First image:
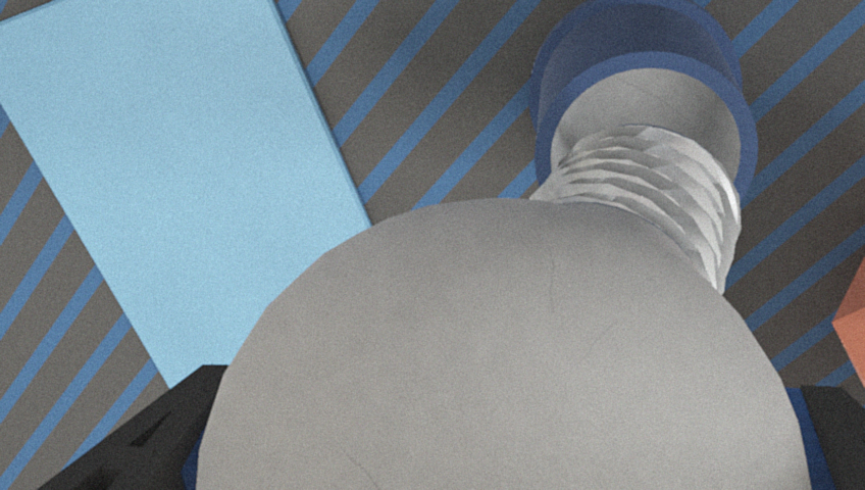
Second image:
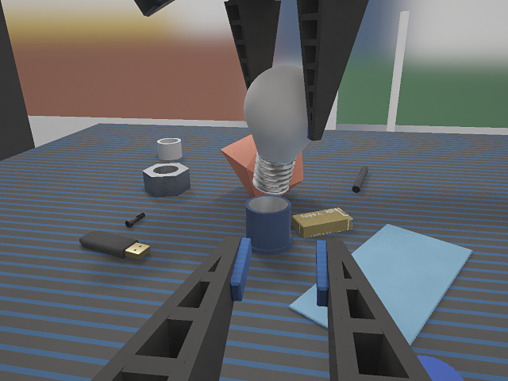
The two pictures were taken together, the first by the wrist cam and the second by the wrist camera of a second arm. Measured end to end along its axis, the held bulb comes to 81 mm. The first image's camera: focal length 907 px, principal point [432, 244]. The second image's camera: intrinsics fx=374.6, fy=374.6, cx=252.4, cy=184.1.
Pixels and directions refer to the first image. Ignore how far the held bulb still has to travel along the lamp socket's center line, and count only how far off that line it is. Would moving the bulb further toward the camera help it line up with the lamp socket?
Yes
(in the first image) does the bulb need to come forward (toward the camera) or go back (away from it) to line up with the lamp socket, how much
forward, 1 mm
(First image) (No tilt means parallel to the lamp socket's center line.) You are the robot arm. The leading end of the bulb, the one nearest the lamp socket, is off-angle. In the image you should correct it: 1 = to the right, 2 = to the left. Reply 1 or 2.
2
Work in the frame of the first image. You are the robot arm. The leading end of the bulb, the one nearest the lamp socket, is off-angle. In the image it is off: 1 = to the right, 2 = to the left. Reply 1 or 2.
1
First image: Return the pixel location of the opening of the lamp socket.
[643, 158]
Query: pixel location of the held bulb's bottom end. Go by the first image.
[641, 209]
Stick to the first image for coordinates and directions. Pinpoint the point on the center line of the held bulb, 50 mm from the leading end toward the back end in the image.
[520, 444]
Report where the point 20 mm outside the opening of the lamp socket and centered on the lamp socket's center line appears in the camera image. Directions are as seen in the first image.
[654, 219]
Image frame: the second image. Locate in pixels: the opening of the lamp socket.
[268, 203]
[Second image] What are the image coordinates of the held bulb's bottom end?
[270, 184]
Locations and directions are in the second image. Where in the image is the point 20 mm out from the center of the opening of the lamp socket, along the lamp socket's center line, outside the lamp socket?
[268, 177]
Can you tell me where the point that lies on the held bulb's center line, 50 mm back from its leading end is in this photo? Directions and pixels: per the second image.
[283, 118]
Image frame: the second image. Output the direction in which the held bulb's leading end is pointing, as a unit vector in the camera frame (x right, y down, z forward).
[-0.13, 0.81, 0.57]
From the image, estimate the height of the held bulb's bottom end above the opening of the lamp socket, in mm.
14 mm
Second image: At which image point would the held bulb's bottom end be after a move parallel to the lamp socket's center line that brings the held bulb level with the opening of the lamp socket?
[270, 204]
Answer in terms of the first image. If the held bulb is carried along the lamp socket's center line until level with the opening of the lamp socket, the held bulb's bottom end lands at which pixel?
[635, 166]
